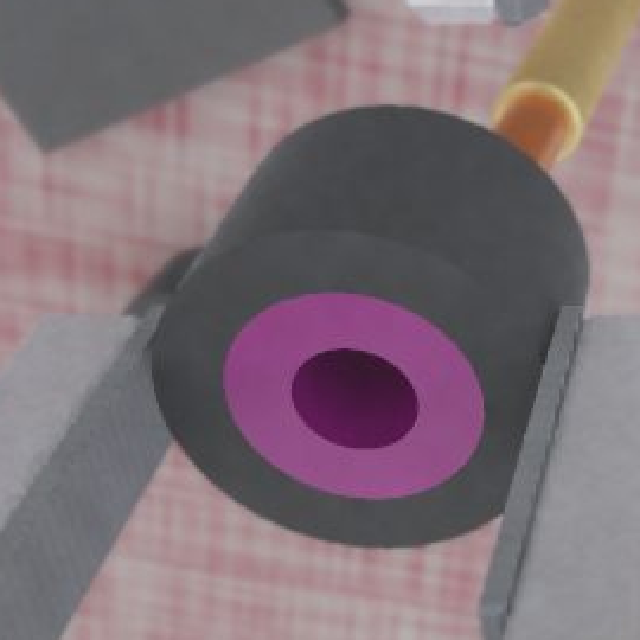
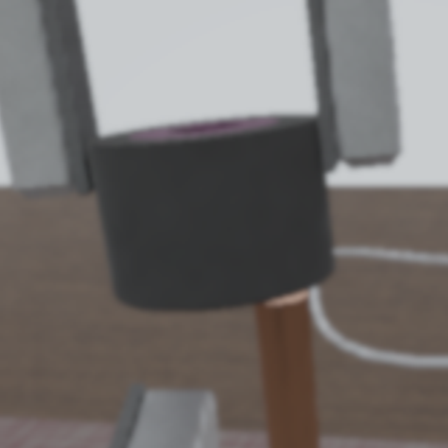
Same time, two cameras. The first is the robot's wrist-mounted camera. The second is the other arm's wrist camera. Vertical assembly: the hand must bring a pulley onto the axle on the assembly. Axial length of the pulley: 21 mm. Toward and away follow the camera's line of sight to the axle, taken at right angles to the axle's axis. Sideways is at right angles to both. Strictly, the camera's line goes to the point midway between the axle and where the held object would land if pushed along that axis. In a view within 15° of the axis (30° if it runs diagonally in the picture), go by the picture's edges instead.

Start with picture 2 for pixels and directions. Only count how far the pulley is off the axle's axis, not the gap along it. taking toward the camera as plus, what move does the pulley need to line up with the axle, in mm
-14.4 mm

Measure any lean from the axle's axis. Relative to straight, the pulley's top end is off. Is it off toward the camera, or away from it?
away

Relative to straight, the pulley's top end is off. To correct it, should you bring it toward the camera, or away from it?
toward

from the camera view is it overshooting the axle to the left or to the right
to the left

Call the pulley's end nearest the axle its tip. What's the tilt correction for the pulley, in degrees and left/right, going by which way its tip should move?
2° left
